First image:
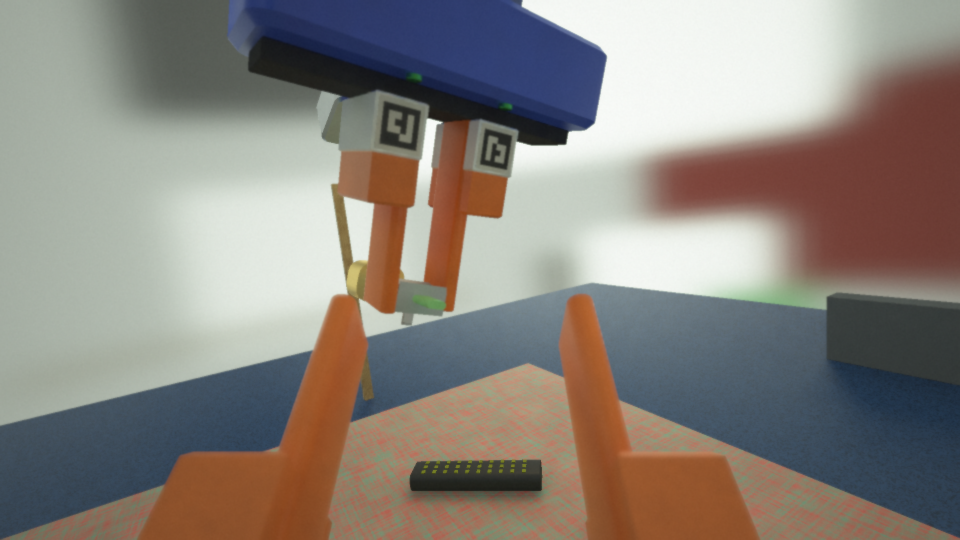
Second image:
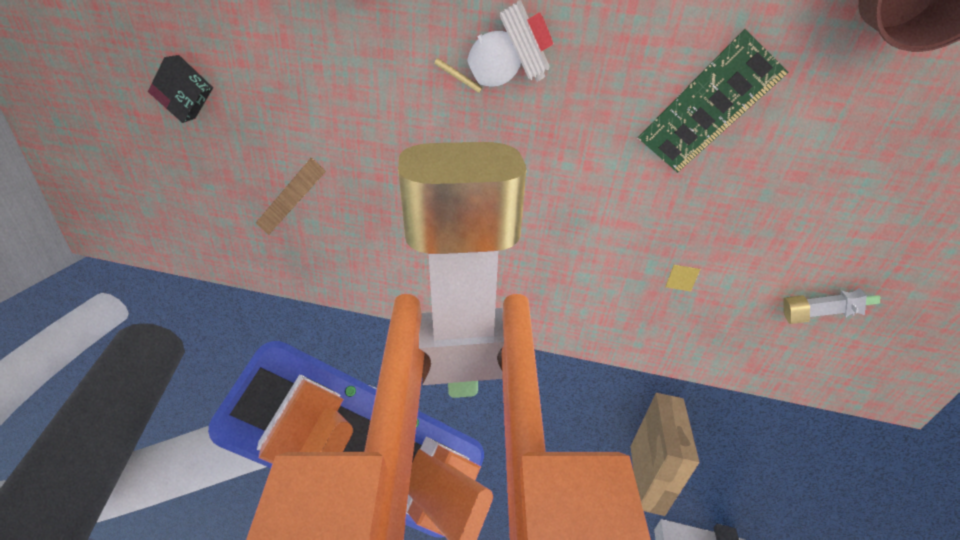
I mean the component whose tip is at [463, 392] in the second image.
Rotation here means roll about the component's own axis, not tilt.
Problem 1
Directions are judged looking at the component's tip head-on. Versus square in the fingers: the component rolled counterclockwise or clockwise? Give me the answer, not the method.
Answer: clockwise

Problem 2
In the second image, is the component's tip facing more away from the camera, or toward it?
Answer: away

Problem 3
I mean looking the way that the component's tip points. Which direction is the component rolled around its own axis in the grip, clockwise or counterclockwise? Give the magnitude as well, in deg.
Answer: counterclockwise, 7 deg

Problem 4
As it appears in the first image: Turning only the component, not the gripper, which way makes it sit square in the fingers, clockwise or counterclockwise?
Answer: counterclockwise

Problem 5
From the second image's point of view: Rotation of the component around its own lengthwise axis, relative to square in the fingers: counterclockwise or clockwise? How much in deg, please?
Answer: counterclockwise, 7 deg
